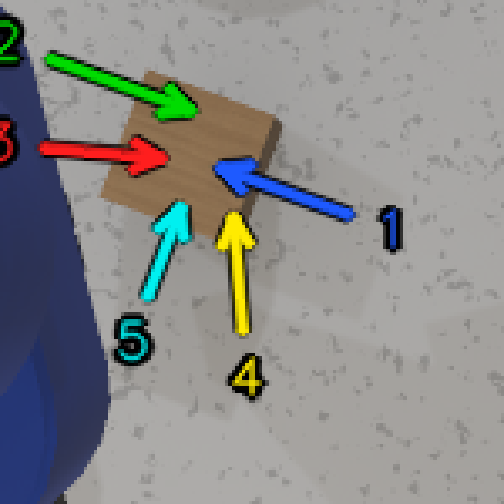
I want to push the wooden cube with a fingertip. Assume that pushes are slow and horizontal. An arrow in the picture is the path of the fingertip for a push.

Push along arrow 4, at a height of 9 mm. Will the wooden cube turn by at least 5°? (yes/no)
yes
